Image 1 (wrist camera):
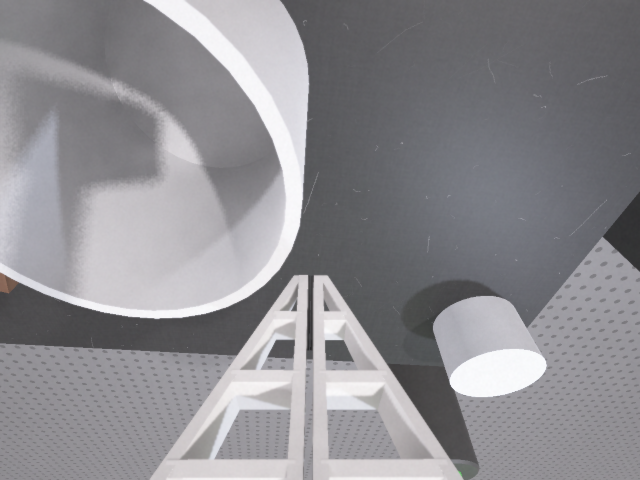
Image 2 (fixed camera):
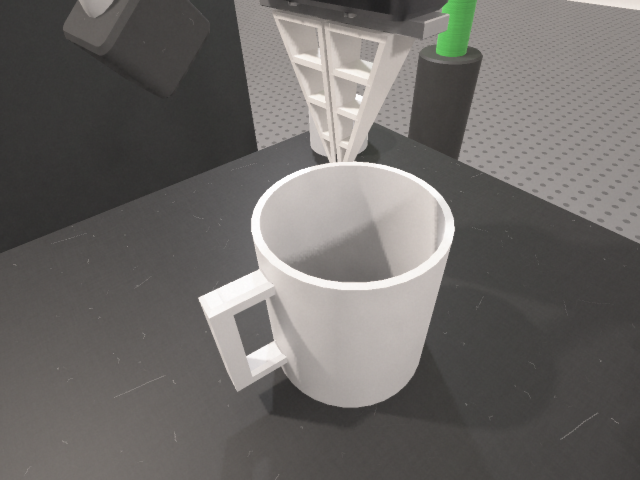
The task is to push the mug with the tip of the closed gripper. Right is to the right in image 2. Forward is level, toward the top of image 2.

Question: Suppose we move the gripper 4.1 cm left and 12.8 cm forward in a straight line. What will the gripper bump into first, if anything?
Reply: Nothing
